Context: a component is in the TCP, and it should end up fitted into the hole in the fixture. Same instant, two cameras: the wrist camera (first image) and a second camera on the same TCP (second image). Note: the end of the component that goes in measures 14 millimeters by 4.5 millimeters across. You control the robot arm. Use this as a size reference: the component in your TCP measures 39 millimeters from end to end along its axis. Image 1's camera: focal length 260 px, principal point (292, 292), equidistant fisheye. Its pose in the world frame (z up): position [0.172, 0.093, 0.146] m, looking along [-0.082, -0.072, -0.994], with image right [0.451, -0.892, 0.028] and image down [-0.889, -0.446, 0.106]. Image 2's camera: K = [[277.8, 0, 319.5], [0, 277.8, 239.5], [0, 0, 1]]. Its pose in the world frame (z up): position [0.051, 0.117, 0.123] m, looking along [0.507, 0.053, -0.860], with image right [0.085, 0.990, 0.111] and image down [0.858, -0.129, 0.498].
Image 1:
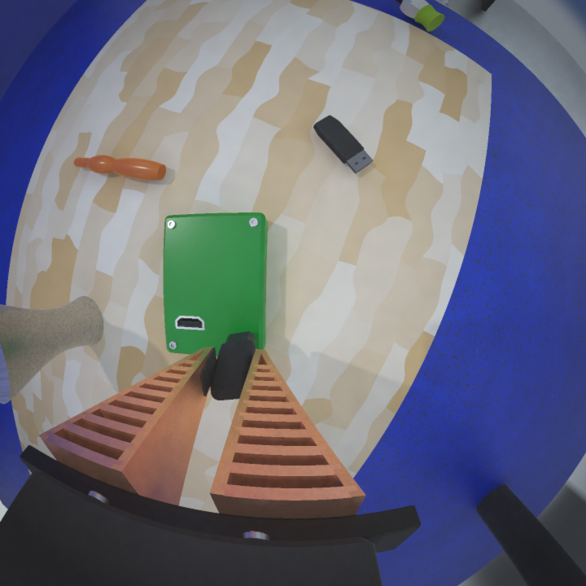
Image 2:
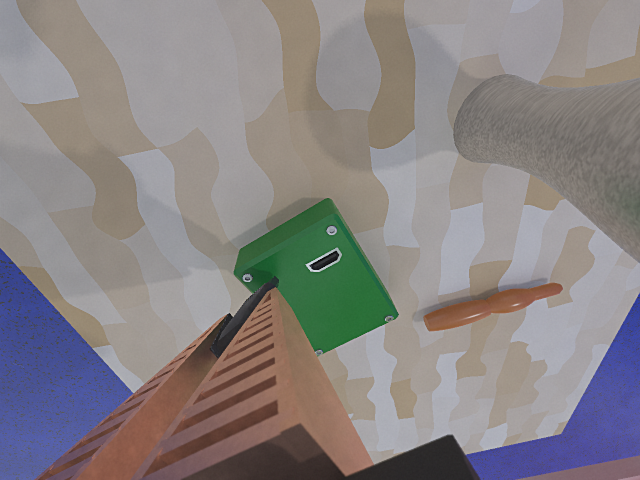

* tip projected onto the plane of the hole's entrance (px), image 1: (241, 334)
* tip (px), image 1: (240, 336)
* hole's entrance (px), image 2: (325, 261)
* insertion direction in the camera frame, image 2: [-0.11, -0.50, 0.86]
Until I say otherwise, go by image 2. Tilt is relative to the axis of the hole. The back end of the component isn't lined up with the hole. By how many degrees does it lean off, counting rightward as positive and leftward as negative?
-11°
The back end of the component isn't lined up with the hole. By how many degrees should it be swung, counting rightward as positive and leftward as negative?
+11°
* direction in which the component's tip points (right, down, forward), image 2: [0.08, -0.25, 0.97]
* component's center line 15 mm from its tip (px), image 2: (257, 304)
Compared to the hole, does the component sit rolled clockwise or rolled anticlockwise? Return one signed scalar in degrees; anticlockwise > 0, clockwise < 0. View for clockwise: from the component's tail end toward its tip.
12
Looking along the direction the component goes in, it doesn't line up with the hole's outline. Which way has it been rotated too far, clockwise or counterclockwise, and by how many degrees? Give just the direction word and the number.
counterclockwise 12
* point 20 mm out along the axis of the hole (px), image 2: (331, 290)
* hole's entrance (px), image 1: (189, 322)
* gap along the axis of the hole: 3.9 mm
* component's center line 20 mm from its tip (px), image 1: (234, 362)
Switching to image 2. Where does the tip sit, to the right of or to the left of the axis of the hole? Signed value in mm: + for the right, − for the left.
-26.6
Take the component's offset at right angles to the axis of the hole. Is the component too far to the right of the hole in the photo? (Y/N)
N
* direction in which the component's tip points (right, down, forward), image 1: [-0.04, -0.43, 0.90]
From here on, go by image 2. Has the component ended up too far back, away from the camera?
Yes
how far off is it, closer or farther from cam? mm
farther, 9.8 mm
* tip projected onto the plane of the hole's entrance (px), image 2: (267, 283)
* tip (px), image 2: (267, 288)
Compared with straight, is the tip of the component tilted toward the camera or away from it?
The tip is tilted 16° away from the camera.
